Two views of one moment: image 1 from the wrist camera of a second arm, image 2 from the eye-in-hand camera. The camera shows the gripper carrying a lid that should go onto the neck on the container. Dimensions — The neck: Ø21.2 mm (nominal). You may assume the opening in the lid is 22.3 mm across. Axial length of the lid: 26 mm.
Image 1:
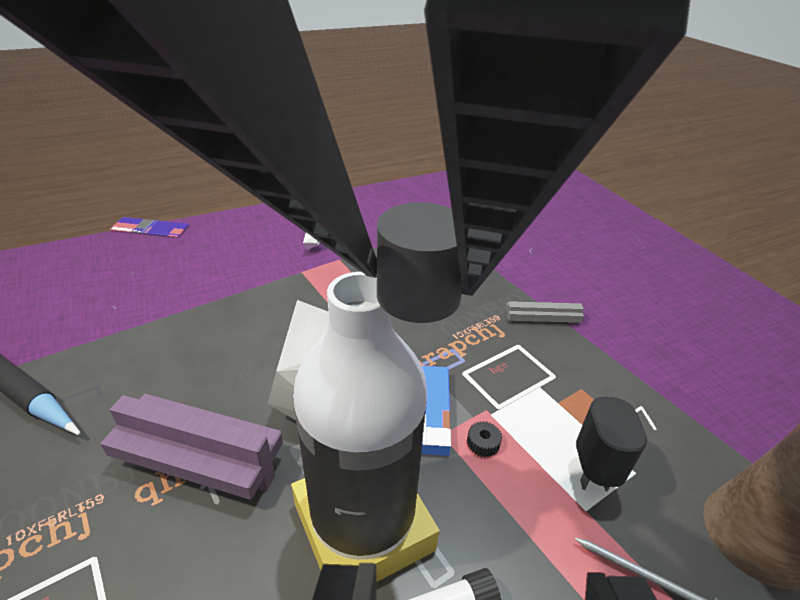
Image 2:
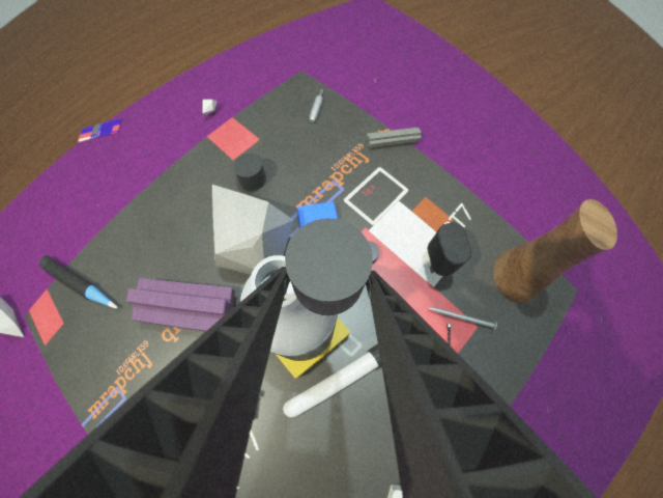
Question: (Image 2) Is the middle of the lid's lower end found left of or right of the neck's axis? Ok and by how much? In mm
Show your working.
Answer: Lower end at (327, 280), neck at (276, 280)
Gap along the axis ≈ 1.9 mm
Pushed straight on, it lands at (327, 281)
Its miss has a component of 49.9 px right
Scale that way ≈ 2.58 px/mm
Offset = 49.9 / 2.58 = 19.3 mm
Final answer: right, 19.3 mm
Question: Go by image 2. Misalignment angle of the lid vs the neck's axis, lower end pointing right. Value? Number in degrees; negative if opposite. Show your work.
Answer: Lower end at (327, 280)
20 mm back along its center line: (328, 264)
If it were straight, that would be at (328, 264)
The difference has a component of 0.0 px left
At about 3.05 px/mm, that's 0.0 / 3.05 = 0.0 mm
Its tail end leans asin(0.0 / 20) = 0° that way
Final answer: 0
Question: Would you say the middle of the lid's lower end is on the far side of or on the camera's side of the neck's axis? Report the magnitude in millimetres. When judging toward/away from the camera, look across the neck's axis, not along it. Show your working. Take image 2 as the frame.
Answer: Image 2: lower end at (327, 280), neck at (276, 280)
Image 1: lower end at (418, 295), neck at (359, 290)
Let g be the gap along the axis, d the offset away from image 2's camera, and s the offset to the right in image 2
s ≈ 19.4 mm
In image 2 it looks -8.6 mm out along the axis: 0.3 g + 0.93 d - 0.23 s = -8.6
In image 1 it looks -2.1 mm out along the axis: 0.79 g + 0.61 d - 0.03 s = -2.1
Solving: g = 2.0 mm, d = -5.1 mm
Final answer: camera's side, 5.1 mm
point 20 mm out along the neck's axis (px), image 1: (358, 238)
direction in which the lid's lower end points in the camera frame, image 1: [-0.03, 0.77, 0.63]
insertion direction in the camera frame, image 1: [-0.03, 0.77, 0.63]
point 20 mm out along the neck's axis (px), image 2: (268, 264)
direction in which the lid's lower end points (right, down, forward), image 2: [-0.02, 0.35, 0.94]
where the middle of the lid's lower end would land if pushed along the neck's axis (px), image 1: (418, 300)
